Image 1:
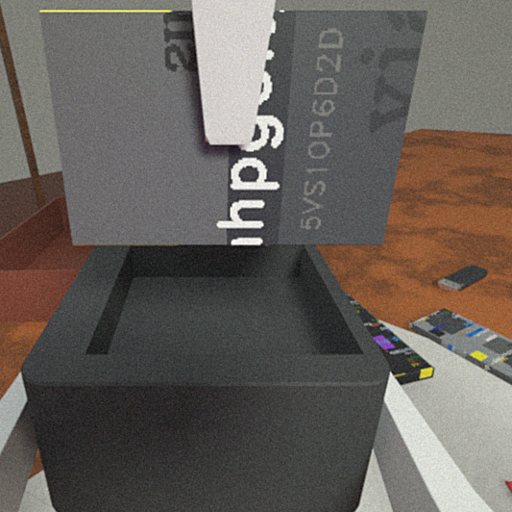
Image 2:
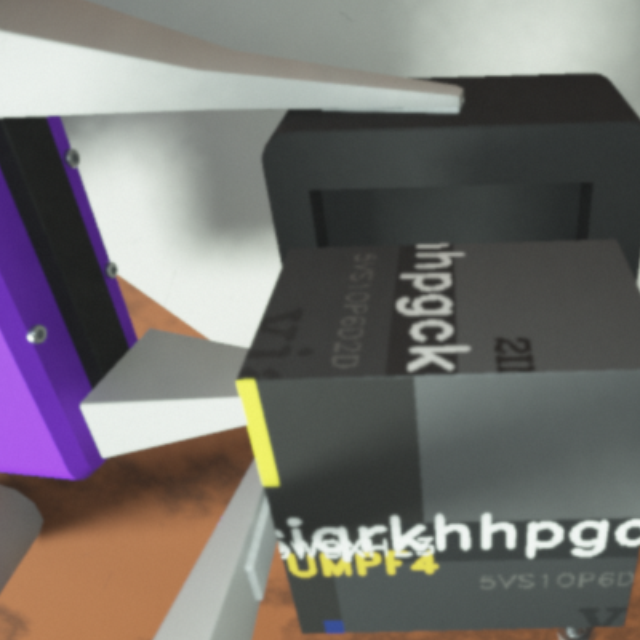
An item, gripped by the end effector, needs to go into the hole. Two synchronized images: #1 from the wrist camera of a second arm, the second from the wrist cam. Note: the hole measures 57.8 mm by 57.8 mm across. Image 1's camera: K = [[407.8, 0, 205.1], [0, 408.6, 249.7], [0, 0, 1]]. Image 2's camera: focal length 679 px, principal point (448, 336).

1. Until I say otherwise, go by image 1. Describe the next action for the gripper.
It's lined up and straight, so slide it straight in.
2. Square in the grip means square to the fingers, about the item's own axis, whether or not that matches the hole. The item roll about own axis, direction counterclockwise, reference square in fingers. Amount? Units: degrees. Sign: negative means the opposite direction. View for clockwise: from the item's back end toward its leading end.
0
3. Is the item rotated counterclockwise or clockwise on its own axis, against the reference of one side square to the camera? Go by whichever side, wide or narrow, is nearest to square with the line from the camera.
Counterclockwise
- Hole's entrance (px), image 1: (219, 286)
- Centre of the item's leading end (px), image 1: (222, 199)
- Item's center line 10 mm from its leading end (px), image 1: (222, 158)
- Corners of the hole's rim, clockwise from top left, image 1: (131, 243), (303, 243), (364, 354), (84, 354)
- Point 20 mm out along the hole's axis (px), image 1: (221, 216)
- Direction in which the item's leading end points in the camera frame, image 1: [0.00, 0.91, 0.41]
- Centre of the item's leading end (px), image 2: (455, 373)
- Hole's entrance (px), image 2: (453, 306)
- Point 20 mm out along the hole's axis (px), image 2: (455, 359)
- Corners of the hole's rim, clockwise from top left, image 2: (308, 190), (593, 182), (571, 401), (341, 407)
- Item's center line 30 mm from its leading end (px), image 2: (458, 487)
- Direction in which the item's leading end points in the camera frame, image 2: [-0.01, -0.57, 0.82]
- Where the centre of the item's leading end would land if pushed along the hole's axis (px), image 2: (453, 307)
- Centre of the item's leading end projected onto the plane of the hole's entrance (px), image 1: (220, 286)
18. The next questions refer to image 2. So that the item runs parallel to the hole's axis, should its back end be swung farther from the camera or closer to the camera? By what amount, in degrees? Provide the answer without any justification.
0°
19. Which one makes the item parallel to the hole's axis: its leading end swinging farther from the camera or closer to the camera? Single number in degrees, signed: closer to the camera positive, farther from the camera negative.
0
